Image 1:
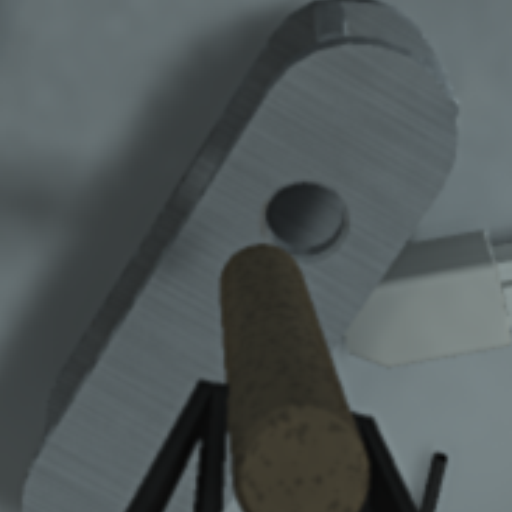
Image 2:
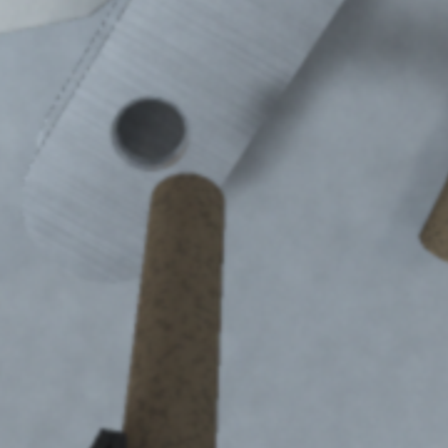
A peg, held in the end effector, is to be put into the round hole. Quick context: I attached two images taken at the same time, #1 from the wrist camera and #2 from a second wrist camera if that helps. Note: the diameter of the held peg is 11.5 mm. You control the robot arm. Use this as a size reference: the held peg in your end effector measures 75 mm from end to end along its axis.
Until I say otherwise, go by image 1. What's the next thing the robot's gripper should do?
Swing the peg's rear end 3.3° left and 14.6° away from the camera, pivoting on its leading end. Move the peg 6.3 mm right and 1.9 mm away from the camera. Then guide it straight in.
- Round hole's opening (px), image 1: [304, 221]
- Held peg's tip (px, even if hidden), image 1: [261, 285]
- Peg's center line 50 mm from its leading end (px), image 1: [283, 391]
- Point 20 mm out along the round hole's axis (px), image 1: [307, 282]
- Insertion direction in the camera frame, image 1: [0.03, -0.22, 0.97]
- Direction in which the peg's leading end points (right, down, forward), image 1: [-0.02, 0.03, 1.00]
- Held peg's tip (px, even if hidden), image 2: [188, 200]
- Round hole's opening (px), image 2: [150, 134]
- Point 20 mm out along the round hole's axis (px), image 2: [147, 177]
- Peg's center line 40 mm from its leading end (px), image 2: [172, 394]
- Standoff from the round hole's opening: 24.7 mm
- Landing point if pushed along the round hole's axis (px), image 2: [187, 144]
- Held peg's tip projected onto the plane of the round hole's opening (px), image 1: [262, 210]
